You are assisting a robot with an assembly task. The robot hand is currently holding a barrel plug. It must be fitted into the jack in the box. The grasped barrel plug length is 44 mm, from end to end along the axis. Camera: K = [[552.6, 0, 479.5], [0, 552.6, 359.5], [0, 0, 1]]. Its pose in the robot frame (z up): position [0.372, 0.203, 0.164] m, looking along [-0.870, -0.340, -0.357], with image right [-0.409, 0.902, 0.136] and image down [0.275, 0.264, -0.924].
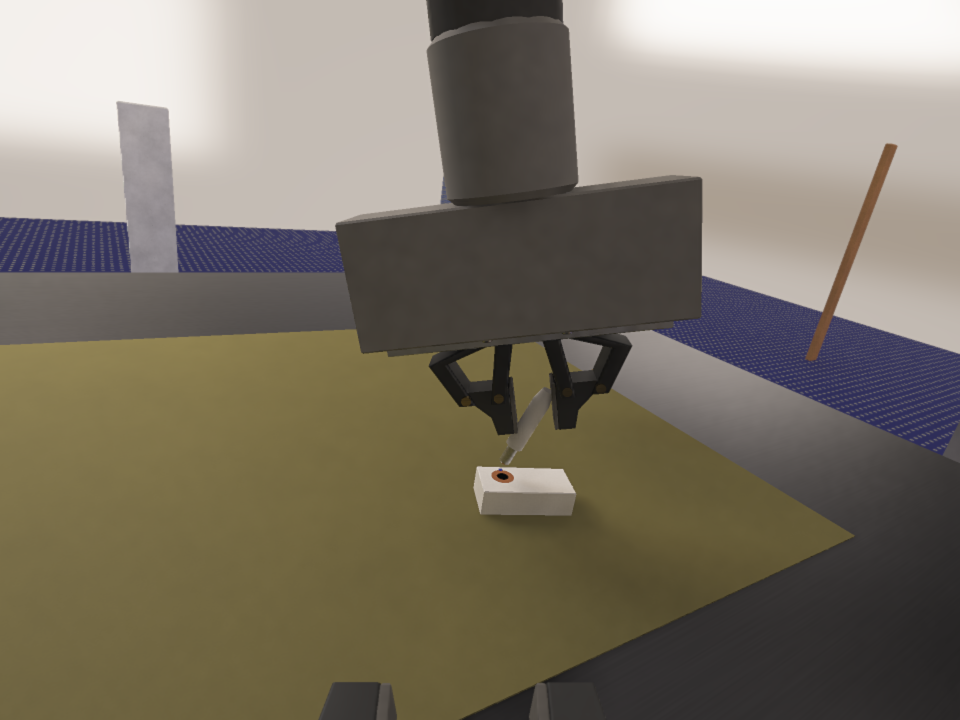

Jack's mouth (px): x=502, y=476
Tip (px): x=503, y=462
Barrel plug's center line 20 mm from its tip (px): x=523, y=431
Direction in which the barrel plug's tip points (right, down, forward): [-0.45, 0.82, 0.36]
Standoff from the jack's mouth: 8 mm
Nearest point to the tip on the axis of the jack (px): x=505, y=462
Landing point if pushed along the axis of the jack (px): x=501, y=476
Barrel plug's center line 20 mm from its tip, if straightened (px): x=510, y=426

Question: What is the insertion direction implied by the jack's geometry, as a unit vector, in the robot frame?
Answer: [0.00, 0.00, -1.00]

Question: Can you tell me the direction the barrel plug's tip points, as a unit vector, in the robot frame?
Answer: [0.10, -0.32, -0.94]
